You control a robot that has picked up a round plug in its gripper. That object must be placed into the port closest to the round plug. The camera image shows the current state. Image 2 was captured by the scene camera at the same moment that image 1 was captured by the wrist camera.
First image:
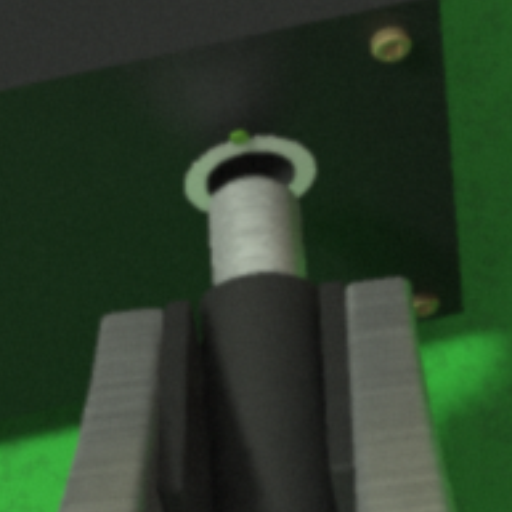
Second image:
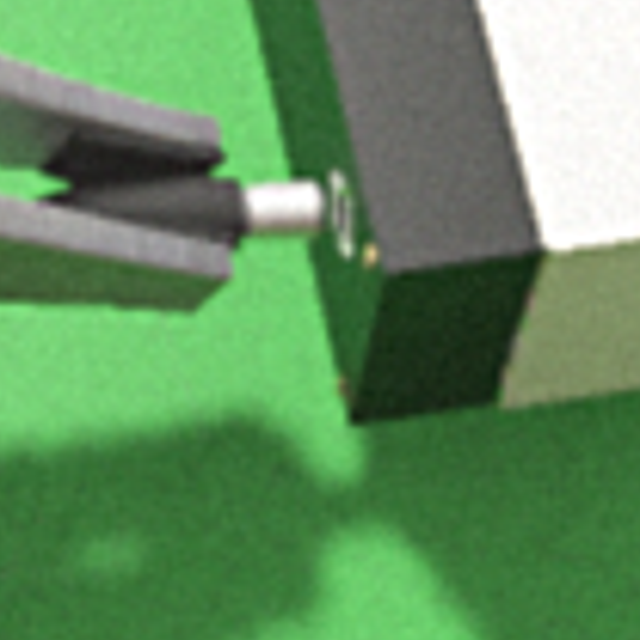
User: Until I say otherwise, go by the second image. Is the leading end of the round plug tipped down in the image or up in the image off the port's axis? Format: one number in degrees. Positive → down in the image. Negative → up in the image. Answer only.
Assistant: +6

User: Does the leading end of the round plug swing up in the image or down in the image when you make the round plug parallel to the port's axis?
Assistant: Up

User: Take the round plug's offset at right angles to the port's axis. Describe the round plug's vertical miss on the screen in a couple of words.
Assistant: Too far up

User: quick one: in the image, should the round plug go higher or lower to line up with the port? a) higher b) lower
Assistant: b

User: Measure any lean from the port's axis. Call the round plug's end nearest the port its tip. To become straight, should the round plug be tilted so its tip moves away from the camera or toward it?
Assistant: It should be tilted so its tip moves away from the camera.

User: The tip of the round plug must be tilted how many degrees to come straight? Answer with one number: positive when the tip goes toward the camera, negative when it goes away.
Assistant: -2°

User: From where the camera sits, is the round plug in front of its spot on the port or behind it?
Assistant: in front

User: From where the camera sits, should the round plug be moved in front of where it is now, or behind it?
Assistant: behind

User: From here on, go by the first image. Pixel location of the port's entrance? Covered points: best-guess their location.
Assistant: (250, 178)

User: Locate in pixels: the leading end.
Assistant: (253, 194)

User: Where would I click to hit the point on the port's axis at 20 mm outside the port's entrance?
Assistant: (285, 331)

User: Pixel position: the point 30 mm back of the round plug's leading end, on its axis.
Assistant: (274, 440)

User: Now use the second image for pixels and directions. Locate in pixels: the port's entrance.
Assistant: (341, 213)

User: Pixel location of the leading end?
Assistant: (321, 210)

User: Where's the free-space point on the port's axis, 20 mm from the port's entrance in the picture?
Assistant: (228, 230)

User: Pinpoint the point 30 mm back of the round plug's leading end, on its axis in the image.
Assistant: (147, 217)

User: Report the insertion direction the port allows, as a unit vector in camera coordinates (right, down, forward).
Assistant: [0.99, -0.15, 0.08]

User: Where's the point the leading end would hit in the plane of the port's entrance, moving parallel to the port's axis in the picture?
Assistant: (342, 207)

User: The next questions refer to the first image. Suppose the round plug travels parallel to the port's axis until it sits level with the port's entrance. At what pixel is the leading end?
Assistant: (246, 166)
